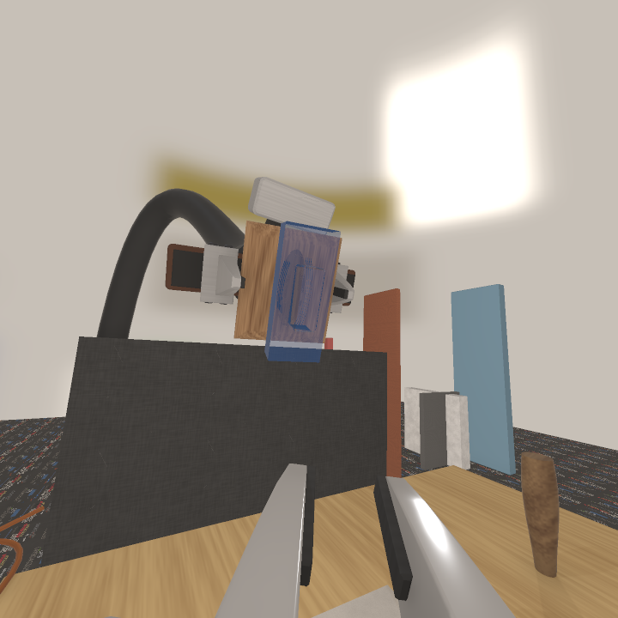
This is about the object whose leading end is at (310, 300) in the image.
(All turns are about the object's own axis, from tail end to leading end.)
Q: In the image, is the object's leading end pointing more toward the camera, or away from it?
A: toward
